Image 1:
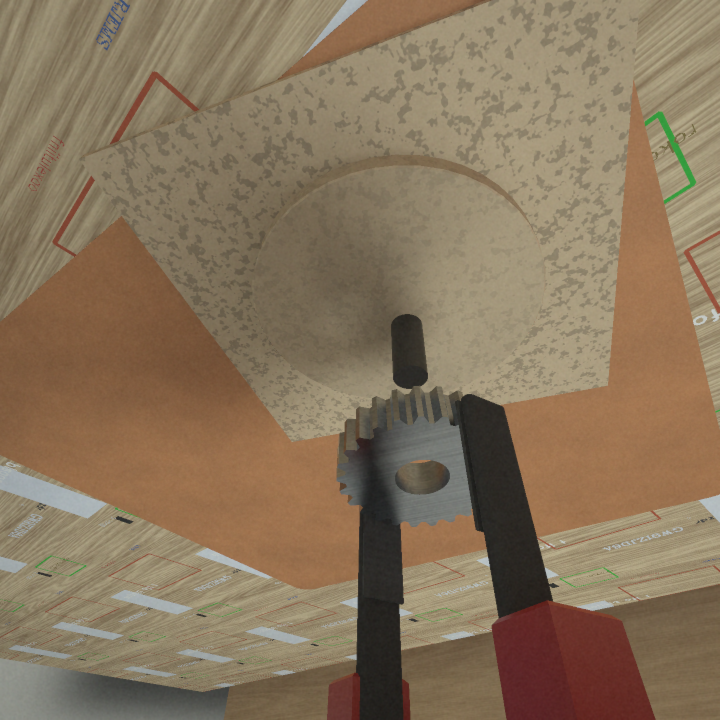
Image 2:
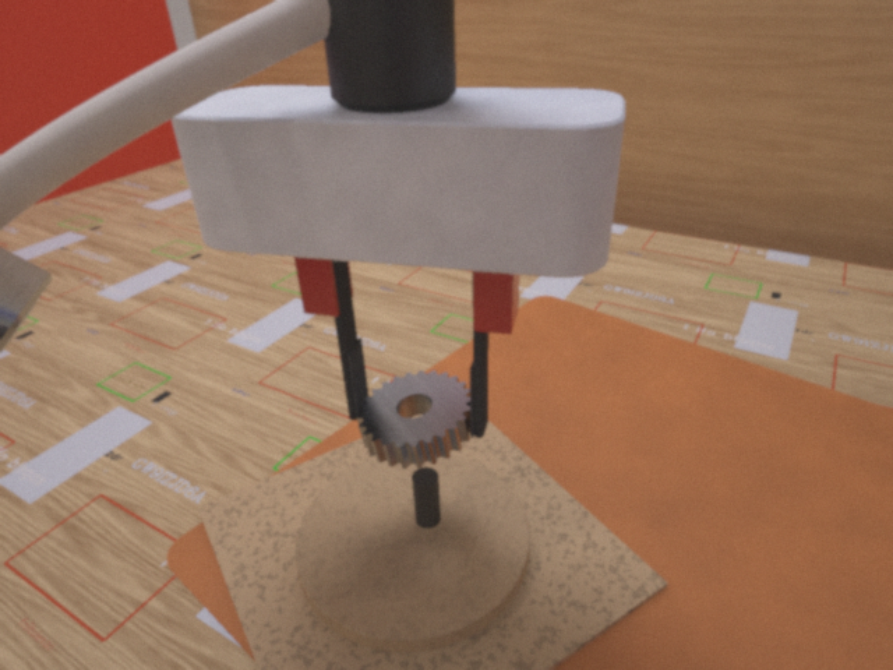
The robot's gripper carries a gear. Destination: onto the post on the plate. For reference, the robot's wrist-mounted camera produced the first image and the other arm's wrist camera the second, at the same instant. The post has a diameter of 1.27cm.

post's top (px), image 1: (410,377)
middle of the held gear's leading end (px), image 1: (418,446)
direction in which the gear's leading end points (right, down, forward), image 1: [0.00, -0.61, 0.79]
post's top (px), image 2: (425,476)
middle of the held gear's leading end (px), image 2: (419,426)
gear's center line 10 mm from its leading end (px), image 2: (415,409)
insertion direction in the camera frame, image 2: [0.03, 0.85, 0.53]
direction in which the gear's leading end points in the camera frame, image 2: [0.17, 0.83, 0.53]
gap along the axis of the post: 0.0300 m
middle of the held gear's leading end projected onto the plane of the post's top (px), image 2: (423,476)
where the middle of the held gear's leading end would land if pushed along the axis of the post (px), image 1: (412,376)
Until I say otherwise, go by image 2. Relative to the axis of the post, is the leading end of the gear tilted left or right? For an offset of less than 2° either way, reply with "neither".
right
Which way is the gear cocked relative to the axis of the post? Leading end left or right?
right
